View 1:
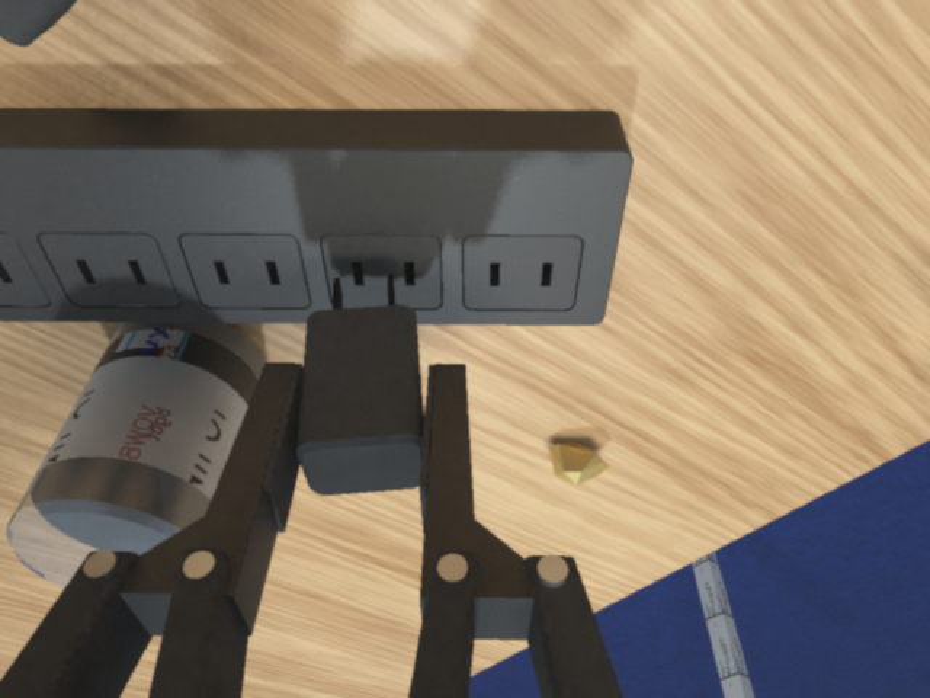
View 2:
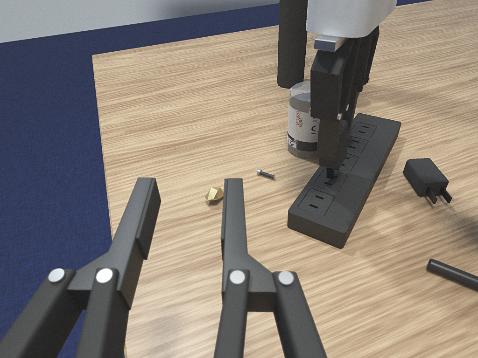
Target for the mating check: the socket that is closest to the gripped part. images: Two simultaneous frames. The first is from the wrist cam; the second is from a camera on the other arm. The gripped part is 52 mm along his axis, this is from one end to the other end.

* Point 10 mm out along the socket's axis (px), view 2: (332, 171)
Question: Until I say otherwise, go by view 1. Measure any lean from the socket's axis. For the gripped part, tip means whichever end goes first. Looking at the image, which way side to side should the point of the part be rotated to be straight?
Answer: Right
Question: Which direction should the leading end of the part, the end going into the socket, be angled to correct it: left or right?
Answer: right
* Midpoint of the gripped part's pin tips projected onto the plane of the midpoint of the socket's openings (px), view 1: (366, 274)
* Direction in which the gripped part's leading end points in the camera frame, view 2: [0.18, 0.73, 0.65]
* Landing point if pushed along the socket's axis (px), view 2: (332, 177)
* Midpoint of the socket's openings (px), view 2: (330, 179)
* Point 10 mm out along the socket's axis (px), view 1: (379, 299)
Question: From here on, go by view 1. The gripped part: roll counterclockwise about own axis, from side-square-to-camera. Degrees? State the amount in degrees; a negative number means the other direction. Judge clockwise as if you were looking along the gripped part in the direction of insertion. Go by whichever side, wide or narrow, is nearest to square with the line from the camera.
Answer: 6
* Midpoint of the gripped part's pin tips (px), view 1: (364, 284)
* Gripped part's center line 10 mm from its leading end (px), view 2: (332, 165)
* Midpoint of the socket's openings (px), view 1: (383, 273)
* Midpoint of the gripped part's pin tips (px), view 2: (332, 173)
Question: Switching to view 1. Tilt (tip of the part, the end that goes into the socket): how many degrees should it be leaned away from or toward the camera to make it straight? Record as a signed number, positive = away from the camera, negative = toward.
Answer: 3°
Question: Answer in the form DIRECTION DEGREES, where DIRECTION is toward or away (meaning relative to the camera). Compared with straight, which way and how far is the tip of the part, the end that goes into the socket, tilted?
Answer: toward 3
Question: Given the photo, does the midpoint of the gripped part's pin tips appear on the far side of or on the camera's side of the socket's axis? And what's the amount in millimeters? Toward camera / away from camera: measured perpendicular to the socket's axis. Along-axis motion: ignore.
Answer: 1.3 mm to the far side
